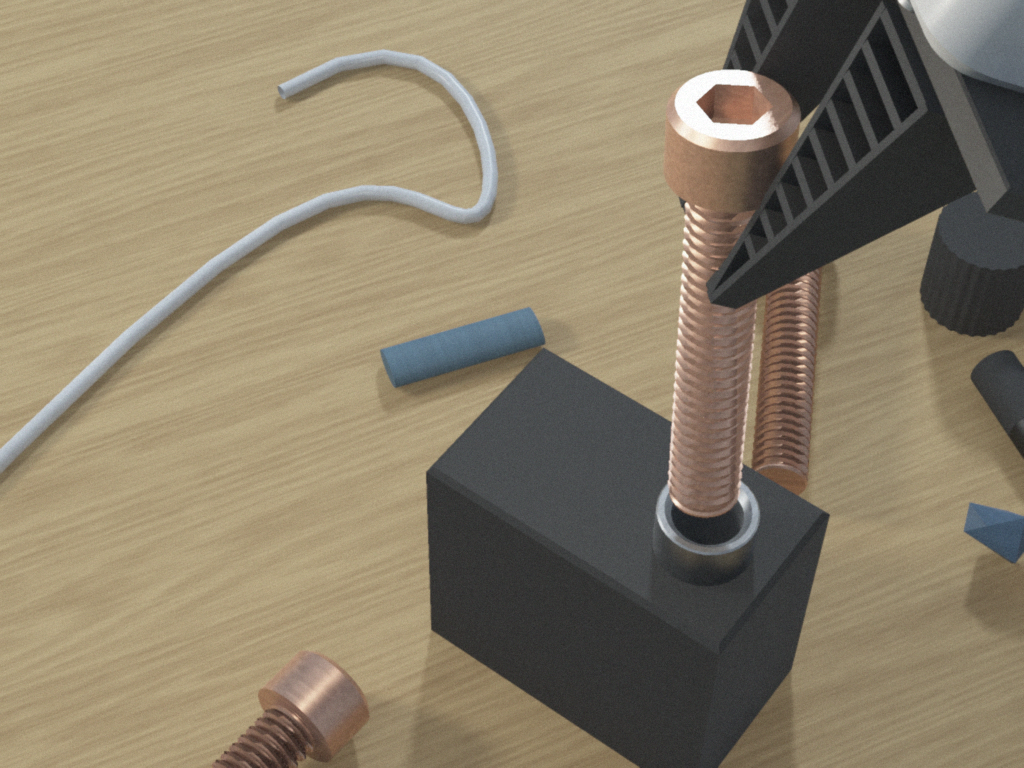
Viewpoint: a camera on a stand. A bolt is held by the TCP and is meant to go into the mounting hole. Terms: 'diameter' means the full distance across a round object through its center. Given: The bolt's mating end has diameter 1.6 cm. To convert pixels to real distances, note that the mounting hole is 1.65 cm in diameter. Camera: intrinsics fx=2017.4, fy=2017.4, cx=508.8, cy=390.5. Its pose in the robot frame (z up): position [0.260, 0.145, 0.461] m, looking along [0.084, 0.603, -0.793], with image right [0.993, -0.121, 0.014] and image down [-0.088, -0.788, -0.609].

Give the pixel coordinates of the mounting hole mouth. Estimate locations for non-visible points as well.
(708,510)
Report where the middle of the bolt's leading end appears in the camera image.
(703,493)
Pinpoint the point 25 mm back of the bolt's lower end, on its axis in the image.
(709,412)
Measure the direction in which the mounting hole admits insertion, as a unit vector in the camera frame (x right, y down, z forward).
[-0.01, 0.61, 0.79]
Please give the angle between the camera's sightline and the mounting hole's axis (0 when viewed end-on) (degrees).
35°
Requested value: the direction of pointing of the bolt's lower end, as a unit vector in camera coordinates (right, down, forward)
[0.01, 0.72, 0.70]
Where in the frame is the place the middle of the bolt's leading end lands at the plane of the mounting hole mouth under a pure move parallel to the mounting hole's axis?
(700,511)
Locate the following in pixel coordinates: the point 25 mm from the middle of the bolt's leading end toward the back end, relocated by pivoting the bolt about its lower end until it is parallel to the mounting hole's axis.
(714,425)
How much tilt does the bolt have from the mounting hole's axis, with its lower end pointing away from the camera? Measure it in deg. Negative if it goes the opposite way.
-8
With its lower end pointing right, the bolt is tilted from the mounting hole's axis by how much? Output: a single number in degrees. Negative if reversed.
3
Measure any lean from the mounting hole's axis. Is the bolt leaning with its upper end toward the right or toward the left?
Its upper end is leaning toward the left.
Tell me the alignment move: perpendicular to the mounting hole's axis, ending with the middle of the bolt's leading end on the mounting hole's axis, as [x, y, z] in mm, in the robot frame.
[1.8, 0.1, 0.0]
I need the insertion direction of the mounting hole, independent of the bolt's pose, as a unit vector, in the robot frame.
[0.00, 0.00, -1.00]
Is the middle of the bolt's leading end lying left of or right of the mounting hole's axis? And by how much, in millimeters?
left, 1.7 mm
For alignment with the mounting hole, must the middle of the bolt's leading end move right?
yes
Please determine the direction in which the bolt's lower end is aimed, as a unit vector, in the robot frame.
[0.01, -0.15, -0.99]
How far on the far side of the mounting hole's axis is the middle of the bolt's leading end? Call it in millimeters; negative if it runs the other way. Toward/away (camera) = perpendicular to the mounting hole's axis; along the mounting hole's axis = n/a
-0.7
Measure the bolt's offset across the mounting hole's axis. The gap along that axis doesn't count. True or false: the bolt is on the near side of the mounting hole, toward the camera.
True
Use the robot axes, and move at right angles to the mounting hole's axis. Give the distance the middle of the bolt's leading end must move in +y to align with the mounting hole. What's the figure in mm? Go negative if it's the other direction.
0.1
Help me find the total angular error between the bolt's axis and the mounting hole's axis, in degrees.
8°
